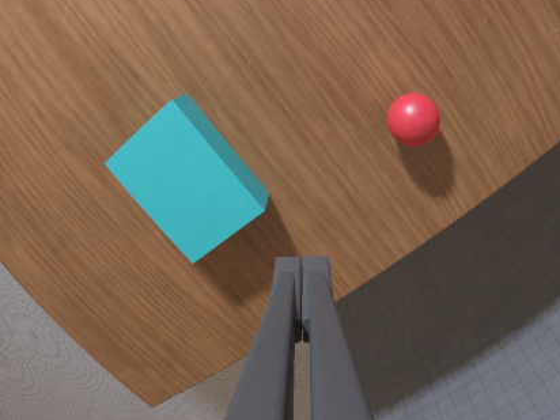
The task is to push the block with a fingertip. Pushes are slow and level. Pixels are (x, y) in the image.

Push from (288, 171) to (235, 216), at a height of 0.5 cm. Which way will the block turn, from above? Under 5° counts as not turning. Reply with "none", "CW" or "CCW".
CW
